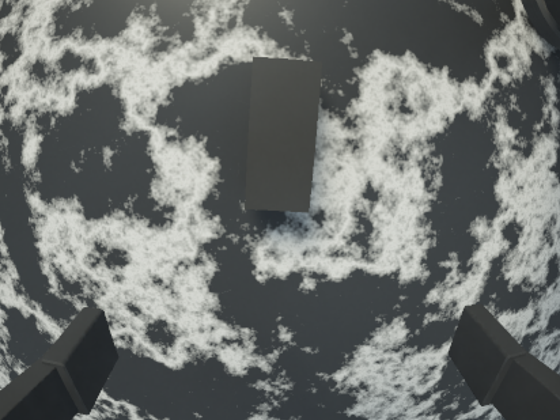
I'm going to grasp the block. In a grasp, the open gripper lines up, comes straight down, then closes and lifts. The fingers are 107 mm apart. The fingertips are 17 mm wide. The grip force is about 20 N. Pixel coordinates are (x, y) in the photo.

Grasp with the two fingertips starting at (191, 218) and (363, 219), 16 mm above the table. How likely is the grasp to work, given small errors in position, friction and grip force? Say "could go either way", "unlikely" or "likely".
could go either way
